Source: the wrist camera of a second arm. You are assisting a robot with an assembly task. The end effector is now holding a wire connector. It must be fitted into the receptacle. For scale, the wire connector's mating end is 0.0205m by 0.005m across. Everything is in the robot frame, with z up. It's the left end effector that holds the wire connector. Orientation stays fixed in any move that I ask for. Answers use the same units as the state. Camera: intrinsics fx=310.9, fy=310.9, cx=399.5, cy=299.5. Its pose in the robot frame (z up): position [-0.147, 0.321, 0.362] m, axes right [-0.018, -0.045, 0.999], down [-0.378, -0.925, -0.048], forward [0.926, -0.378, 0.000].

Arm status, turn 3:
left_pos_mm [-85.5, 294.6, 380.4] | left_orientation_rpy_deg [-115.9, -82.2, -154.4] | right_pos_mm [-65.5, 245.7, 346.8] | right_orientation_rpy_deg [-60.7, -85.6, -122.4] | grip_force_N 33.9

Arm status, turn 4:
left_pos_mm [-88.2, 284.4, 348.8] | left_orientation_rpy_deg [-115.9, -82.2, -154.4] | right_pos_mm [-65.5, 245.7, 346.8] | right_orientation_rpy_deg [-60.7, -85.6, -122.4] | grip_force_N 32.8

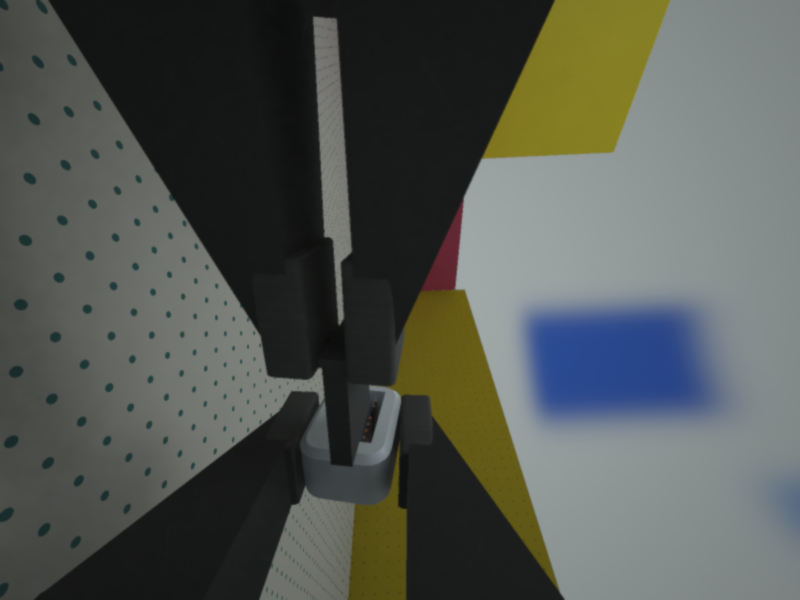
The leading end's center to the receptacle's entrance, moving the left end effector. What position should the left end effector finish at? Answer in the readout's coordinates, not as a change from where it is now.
[-77.0, 280.0, 352.1]
